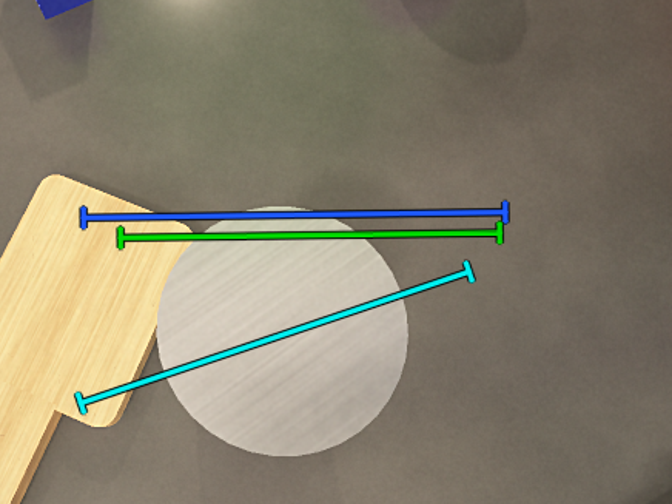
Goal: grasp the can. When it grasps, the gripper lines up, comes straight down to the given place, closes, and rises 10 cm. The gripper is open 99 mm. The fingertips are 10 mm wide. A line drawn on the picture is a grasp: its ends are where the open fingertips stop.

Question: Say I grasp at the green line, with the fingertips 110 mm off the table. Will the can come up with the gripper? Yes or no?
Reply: No
